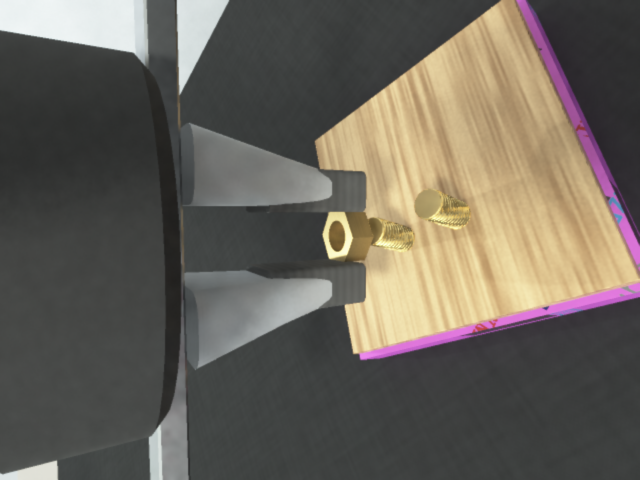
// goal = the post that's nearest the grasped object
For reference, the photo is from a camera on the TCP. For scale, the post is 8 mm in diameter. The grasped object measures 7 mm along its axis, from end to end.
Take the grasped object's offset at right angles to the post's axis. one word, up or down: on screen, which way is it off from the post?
down
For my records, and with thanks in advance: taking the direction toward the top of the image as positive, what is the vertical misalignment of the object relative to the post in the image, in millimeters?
-2.1 mm
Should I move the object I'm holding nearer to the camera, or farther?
I should move it nearer.
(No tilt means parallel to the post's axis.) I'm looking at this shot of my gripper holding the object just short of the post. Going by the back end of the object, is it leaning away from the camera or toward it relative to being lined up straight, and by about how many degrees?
Away from the camera, 12°
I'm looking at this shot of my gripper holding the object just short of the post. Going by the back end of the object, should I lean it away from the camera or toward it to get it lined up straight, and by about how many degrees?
Toward the camera, 12°
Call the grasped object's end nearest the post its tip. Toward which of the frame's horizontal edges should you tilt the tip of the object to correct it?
Toward the bottom edge
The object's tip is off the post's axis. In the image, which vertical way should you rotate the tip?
Down
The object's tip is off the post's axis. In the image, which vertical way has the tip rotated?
Up
